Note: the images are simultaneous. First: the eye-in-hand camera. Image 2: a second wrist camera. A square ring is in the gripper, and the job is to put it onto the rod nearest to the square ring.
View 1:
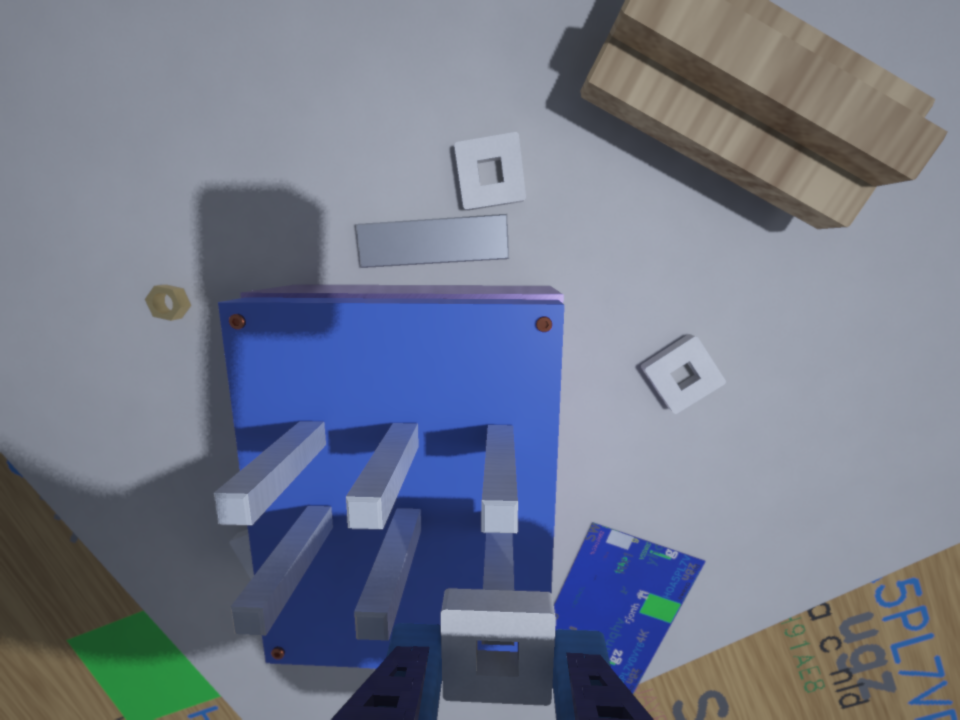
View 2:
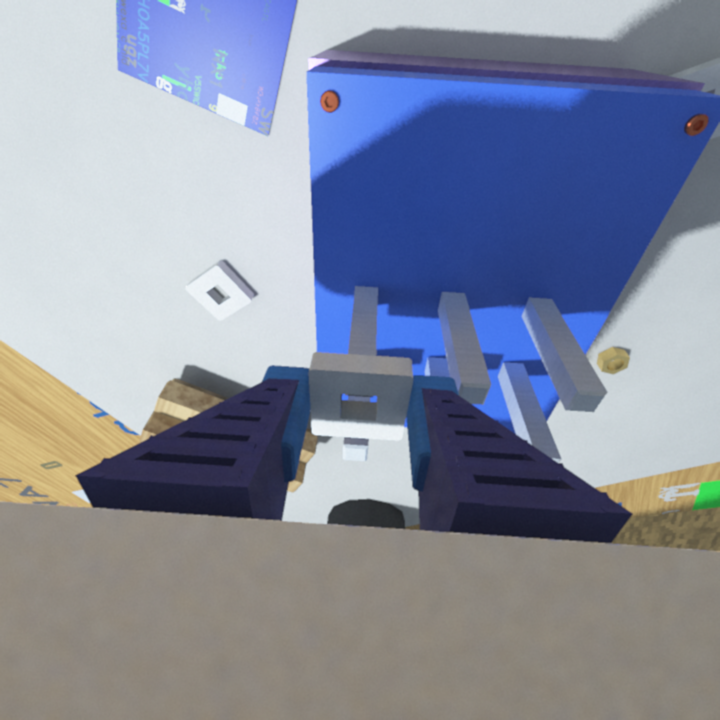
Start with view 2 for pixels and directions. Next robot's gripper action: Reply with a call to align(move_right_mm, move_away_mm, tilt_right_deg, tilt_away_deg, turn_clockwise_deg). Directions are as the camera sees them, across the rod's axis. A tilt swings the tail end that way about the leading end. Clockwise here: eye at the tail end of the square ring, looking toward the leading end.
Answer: align(-0.1, -0.1, 0, 0, 0)

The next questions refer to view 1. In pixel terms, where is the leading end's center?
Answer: (497, 634)

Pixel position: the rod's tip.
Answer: (498, 633)

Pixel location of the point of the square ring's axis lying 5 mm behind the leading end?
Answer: (497, 653)

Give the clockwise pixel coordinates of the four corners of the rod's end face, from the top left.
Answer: (484, 622), (511, 623), (511, 645), (484, 644)

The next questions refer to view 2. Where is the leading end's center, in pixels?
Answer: (360, 389)

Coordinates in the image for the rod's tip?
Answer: (359, 388)

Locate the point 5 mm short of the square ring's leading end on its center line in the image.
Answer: (359, 403)

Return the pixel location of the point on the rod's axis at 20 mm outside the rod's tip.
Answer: (355, 456)

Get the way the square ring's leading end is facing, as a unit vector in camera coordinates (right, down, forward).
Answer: [0.05, -0.66, 0.75]

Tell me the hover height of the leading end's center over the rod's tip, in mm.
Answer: 0

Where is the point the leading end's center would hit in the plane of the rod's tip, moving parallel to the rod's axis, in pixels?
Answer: (360, 388)

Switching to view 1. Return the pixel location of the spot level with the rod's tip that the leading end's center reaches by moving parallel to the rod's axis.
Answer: (497, 633)
